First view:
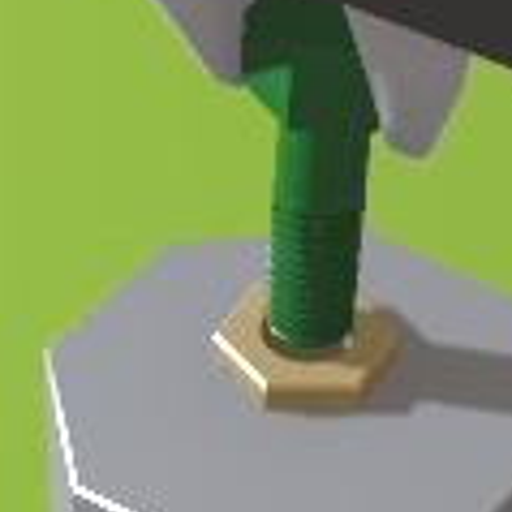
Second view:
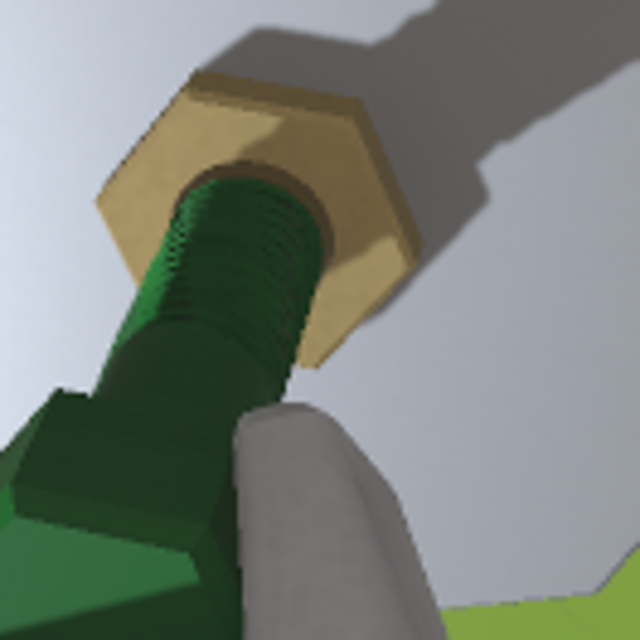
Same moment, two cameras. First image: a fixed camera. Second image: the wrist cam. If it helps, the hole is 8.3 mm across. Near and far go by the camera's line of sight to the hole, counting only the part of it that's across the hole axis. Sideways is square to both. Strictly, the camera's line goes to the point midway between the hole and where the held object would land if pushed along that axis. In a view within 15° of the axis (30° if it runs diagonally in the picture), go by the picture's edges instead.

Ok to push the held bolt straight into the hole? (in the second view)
Yes. It's lined up and straight, so push it straight in.
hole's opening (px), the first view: (307, 331)
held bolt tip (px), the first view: (309, 320)
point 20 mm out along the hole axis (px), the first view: (313, 146)
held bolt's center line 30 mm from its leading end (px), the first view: (331, 38)
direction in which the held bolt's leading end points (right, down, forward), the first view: [-0.10, 0.64, 0.76]
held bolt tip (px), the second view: (247, 246)
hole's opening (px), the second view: (251, 236)
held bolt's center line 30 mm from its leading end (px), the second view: (106, 605)
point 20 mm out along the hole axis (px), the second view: (151, 453)
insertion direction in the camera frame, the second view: [0.26, -0.49, 0.83]
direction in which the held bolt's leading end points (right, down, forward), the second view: [0.22, -0.48, 0.85]
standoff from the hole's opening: 1.2 mm
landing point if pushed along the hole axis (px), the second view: (252, 234)
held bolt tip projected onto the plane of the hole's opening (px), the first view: (309, 330)

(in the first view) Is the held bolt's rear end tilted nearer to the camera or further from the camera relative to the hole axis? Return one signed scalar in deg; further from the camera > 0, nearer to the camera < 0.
-1.1
